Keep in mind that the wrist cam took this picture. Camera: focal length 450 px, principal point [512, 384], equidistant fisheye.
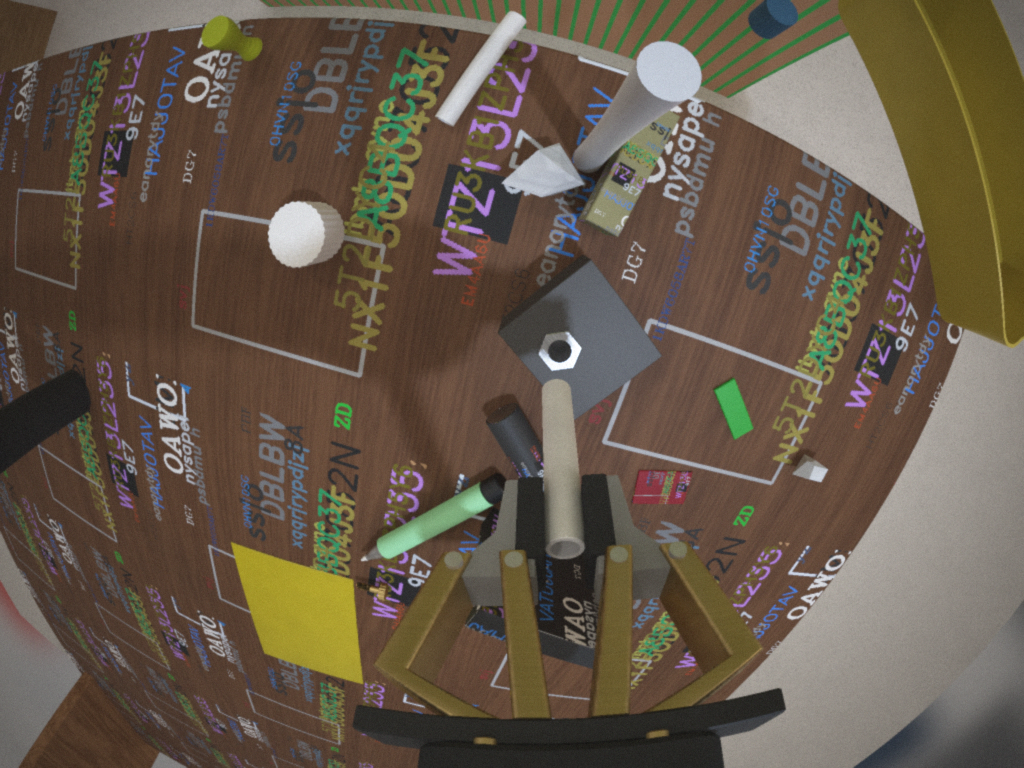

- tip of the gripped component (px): [556, 390]
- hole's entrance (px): [559, 351]
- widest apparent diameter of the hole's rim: 24 px
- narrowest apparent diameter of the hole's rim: 23 px
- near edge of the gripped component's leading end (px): [553, 379]
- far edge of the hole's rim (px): [561, 362]
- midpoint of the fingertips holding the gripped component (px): [562, 496]
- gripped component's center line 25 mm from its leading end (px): [559, 434]
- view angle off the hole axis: 17 deg
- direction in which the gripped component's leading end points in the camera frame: [0.04, -0.59, 0.81]
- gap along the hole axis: 43 mm
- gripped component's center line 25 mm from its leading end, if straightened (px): [559, 417]
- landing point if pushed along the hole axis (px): [551, 358]
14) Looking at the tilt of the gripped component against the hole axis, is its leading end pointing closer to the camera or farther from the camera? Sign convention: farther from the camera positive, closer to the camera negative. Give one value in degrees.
-15
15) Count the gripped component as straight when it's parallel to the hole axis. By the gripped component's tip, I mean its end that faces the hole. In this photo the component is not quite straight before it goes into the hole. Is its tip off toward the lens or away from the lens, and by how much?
Toward the lens, 15°
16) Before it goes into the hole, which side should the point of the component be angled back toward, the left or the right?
It should be angled back toward the left.
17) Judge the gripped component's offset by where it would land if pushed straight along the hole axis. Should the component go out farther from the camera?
No
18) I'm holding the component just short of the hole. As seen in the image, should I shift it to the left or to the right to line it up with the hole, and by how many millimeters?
To the right, 4 mm
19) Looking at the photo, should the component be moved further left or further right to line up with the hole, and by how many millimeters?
Further right, 4 mm
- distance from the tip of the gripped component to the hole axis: 5 mm
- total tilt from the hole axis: 16 deg
